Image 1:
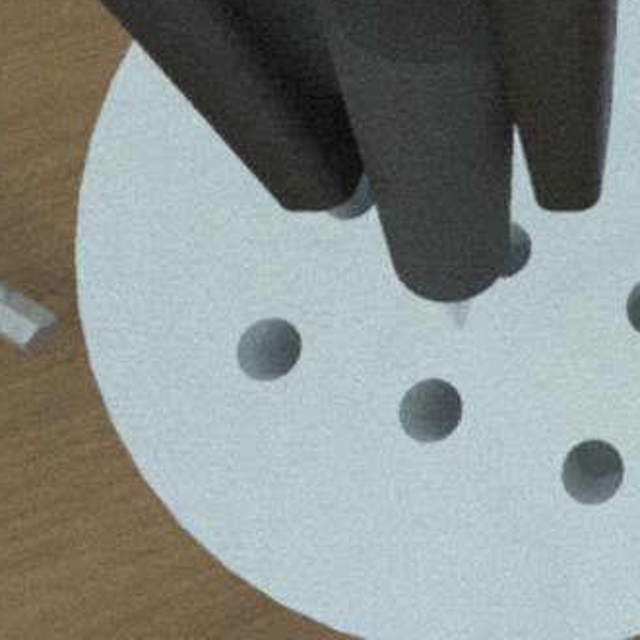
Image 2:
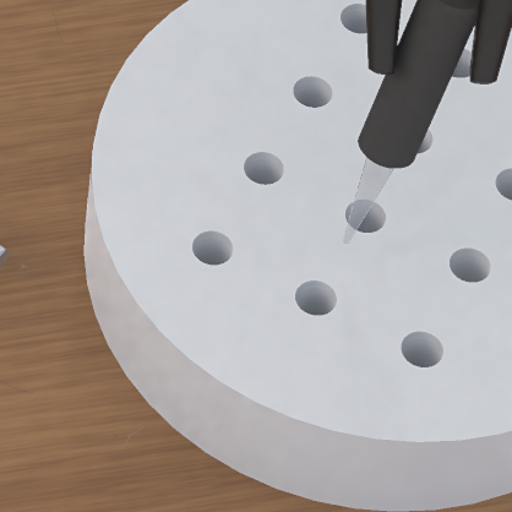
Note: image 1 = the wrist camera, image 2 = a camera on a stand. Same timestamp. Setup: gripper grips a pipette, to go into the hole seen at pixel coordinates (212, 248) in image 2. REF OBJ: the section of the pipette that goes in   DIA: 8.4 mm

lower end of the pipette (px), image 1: (460, 325)
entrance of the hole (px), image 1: (269, 349)
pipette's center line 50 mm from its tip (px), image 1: (444, 187)
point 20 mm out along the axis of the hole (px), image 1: (205, 349)
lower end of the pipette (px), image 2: (345, 241)
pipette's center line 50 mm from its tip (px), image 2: (410, 94)
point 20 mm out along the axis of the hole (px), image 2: (220, 204)
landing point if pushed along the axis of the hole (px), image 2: (342, 256)
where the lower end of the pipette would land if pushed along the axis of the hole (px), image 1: (469, 326)

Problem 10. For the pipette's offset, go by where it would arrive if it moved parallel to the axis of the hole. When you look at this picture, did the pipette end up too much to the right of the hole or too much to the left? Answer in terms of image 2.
right

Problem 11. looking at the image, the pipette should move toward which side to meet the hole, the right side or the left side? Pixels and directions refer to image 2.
the left side

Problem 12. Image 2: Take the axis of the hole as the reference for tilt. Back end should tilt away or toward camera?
toward

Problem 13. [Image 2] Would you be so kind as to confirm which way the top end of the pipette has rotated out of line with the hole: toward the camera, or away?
Away

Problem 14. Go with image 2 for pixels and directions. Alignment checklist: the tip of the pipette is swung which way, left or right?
left

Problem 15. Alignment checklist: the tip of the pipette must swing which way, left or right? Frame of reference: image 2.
right
